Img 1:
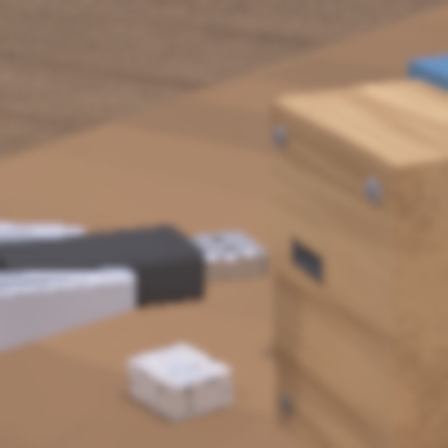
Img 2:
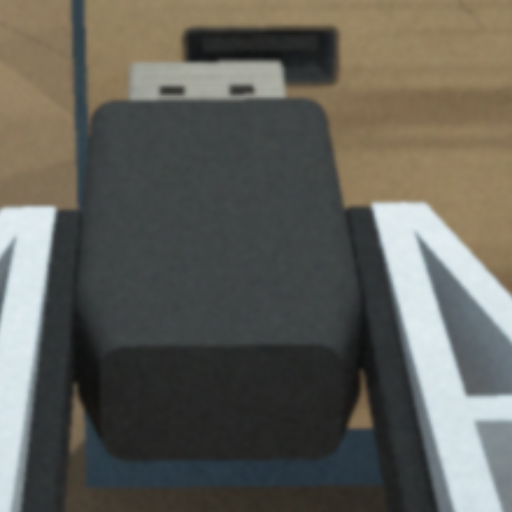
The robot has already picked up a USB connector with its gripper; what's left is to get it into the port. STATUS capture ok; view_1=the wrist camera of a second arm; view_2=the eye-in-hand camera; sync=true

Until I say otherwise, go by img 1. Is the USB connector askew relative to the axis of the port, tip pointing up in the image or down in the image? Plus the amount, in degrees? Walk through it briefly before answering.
Tip at (254, 253)
20 mm back along its center line: (144, 266)
If it were straight, that would be at (144, 271)
The difference has a component of 5.0 px up in the image
At about 6.0 px/mm, that's 5.0 / 6.0 = 0.8 mm
Its back end leans asin(0.8 / 20) = 2° that way, so its tip points down in the image
Final answer: down, 2 degrees
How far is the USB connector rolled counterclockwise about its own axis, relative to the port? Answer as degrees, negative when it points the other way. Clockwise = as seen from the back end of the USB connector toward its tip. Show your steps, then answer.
Across its tip, its midline runs from (253, 266) to (254, 241)
Matched to the port, that would run from (253, 266) to (254, 241)
So it's rolled about 0°
Final answer: 0
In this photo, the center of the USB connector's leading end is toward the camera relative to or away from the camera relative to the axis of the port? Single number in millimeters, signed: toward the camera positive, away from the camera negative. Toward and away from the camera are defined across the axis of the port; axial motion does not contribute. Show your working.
Img 1: tip at (254, 253), port at (307, 261)
Img 2: tip at (205, 87), port at (260, 56)
Let g be the gap along the axis, d the offset away from img 1's camera, and s the offset downward in img 1
s ≈ -2.7 mm
In img 1 it looks 8.7 mm out along the axis: 0.92 g + 0.4 d = 8.7
In img 2 it looks -4.6 mm across the axis (right is positive): -0.96 d + 0.28 s = -4.6
Solving: g = 7.7 mm, d = 4.0 mm
Final answer: -4.0
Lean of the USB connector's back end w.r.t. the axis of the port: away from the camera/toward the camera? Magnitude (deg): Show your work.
If it were straight, the USB connector would be seen about 68° from end-on
It's seen about 67° from end-on
Its back end leans 68 - 67 = 1° toward the camera, so its tip points away from the camera
Final answer: toward, 1 degree
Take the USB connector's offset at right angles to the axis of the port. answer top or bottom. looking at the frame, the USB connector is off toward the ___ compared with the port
top
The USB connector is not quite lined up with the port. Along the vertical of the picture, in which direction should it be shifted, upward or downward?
Downward
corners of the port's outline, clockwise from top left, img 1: (292, 237), (323, 259), (323, 285), (292, 263)
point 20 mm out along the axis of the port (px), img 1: (198, 279)
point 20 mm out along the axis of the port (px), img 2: (273, 174)
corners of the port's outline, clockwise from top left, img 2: (186, 31), (334, 29), (334, 81), (187, 83)
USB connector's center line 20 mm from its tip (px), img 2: (211, 204)
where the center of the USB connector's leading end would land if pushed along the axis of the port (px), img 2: (204, 45)
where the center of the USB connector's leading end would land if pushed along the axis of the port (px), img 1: (295, 247)
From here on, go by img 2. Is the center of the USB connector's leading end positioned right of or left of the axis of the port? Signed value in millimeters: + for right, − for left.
-4.6
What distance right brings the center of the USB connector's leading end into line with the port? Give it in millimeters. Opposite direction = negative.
4.6
